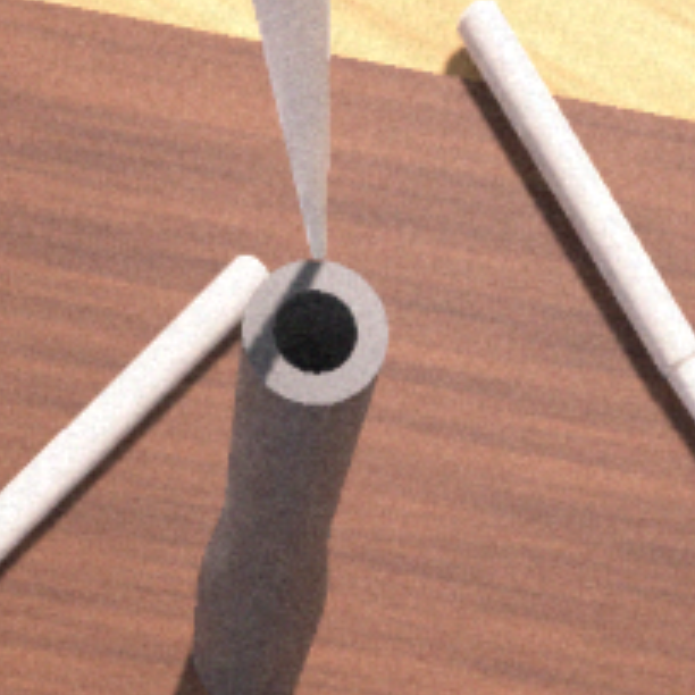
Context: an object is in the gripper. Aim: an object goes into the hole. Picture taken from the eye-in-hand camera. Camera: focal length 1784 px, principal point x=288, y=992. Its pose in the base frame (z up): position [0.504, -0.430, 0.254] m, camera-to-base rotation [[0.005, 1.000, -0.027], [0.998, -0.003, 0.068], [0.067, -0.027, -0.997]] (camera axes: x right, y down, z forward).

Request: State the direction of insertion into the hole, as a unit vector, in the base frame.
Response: [0.00, 0.00, -1.00]
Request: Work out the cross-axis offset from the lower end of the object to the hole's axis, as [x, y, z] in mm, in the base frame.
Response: [6.2, -0.3, 0.0]
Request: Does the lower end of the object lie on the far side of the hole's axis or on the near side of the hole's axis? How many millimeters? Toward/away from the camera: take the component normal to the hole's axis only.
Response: far side, 6 mm
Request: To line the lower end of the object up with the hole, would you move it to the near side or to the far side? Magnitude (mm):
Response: near side, 6 mm
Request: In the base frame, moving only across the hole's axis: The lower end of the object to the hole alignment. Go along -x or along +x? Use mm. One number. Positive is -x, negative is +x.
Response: -6
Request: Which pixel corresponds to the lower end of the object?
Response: x=318, y=252
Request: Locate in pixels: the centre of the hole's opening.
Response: x=315, y=332
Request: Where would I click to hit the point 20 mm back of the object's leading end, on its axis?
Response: x=303, y=111
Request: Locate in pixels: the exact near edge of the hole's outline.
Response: x=307, y=373
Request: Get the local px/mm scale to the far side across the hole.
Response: 12.6
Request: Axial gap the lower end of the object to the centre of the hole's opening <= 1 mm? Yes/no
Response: yes
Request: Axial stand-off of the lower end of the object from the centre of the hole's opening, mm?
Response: 0 mm
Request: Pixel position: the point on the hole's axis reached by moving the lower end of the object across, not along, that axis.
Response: x=315, y=330
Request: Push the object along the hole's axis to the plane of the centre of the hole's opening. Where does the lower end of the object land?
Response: x=318, y=253
